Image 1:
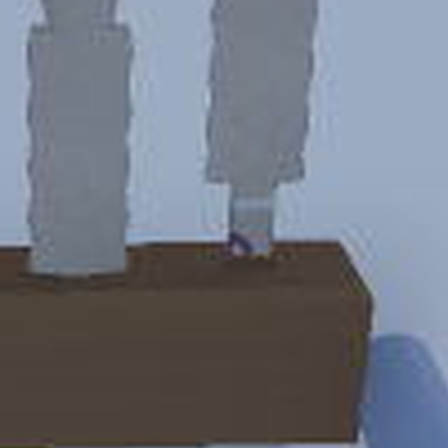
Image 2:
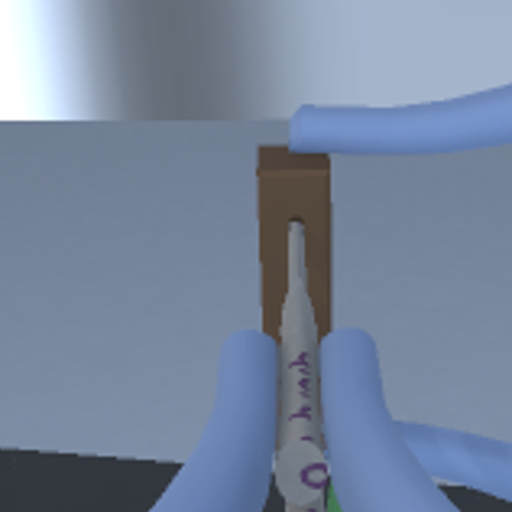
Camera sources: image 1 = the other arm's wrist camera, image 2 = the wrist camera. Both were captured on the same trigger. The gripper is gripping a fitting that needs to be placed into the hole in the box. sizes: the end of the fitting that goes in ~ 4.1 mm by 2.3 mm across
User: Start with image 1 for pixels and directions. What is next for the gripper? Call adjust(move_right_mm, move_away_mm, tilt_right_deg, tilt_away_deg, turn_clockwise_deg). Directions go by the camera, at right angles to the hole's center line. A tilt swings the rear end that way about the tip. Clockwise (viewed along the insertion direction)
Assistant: adjust(0.0, -0.1, 0, 0, 0)
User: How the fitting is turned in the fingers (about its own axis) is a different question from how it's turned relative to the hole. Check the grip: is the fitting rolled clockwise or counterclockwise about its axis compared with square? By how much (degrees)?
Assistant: Hard to tell from this view: probably between 29° clockwise and 5° counterclockwise. A closer look or another angle would help.
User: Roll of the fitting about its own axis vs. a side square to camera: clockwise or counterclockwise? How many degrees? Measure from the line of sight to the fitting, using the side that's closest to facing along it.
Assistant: Hard to tell from this view: probably between 3° clockwise and 45° counterclockwise. I'd look again from closer, or from another side.
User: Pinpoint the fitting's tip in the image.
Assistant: (249, 251)
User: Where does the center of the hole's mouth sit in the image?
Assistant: (248, 264)
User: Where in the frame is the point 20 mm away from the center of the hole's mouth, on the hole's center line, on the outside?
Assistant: (262, 53)
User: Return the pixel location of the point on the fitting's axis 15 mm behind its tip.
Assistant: (259, 94)
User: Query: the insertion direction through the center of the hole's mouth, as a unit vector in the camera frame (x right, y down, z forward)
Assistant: [0.00, 0.88, 0.48]
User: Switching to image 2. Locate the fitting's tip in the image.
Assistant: (295, 232)
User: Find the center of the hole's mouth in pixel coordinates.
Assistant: (296, 229)
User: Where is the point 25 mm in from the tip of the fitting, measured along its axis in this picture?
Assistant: (297, 290)
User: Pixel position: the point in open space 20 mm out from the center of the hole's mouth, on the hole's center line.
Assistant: (298, 274)
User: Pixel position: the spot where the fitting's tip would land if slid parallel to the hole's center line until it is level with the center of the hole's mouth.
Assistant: (295, 229)
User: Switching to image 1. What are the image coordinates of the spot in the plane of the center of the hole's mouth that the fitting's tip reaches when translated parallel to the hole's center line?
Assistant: (248, 264)
